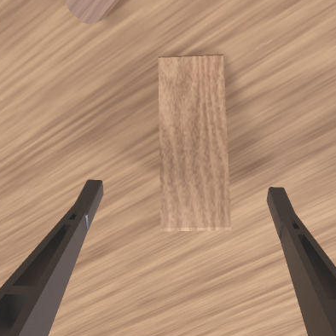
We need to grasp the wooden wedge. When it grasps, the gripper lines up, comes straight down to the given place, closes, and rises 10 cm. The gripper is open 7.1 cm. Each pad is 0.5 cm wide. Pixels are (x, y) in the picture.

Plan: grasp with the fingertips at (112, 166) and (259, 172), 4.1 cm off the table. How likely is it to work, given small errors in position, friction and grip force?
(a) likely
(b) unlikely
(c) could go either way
b
